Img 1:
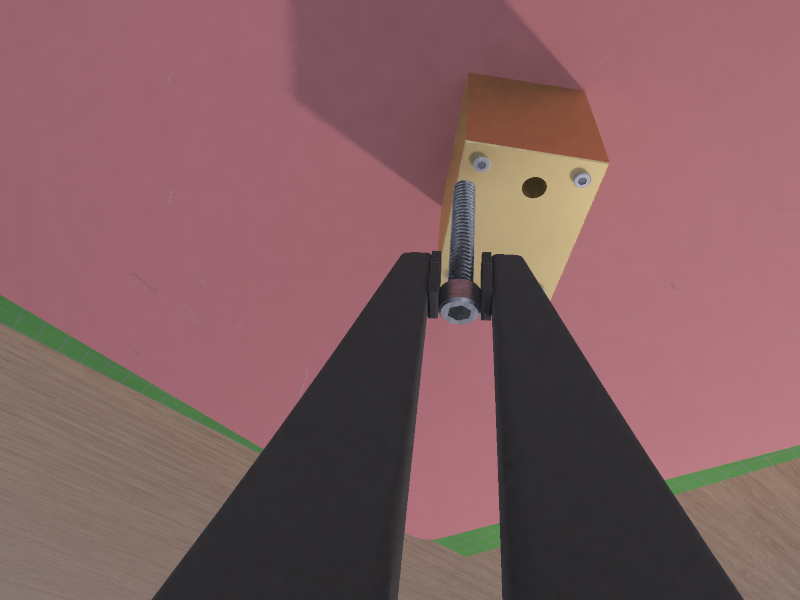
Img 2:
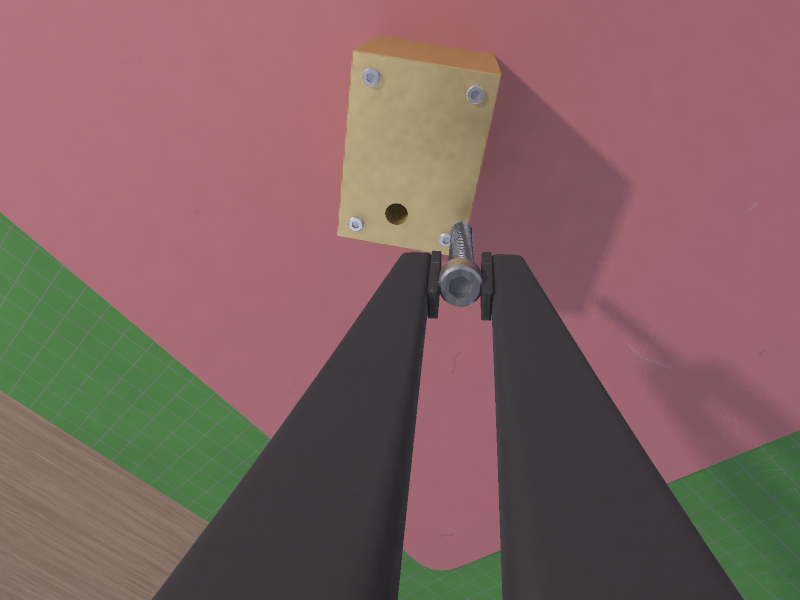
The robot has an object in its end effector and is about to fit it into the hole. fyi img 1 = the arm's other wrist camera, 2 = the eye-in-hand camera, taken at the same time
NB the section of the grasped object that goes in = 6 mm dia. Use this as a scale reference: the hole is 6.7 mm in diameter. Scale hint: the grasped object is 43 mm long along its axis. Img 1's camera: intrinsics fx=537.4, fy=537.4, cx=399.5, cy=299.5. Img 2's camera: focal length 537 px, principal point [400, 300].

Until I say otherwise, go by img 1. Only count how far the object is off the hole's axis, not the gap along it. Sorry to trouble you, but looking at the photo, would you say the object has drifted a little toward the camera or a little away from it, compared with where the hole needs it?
toward

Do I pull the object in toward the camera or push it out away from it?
Push it out away from the camera, 5 mm.

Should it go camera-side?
No.

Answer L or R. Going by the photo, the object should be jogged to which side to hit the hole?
R

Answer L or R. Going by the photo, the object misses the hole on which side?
L

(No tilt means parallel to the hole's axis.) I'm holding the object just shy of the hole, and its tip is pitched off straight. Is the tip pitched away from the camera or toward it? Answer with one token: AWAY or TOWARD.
TOWARD

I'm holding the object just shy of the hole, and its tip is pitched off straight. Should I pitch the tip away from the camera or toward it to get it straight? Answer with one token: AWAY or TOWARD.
AWAY

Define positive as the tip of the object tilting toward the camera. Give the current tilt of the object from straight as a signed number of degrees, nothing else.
7
